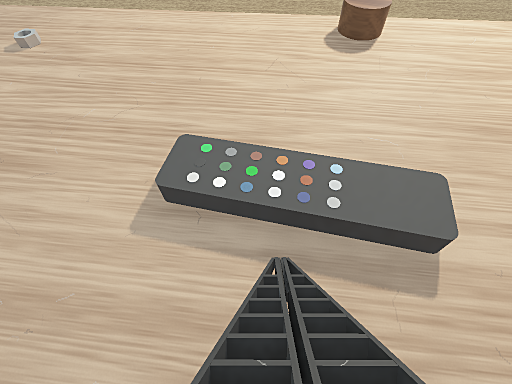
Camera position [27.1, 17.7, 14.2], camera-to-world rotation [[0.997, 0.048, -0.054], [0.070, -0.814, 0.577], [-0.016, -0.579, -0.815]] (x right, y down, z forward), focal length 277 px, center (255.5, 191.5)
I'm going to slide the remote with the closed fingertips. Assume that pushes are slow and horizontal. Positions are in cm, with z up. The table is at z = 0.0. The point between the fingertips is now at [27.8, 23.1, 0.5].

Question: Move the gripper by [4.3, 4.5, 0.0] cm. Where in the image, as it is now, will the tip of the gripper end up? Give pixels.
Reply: [352, 193]

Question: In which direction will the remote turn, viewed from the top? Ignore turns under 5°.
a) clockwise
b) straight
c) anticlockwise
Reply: c
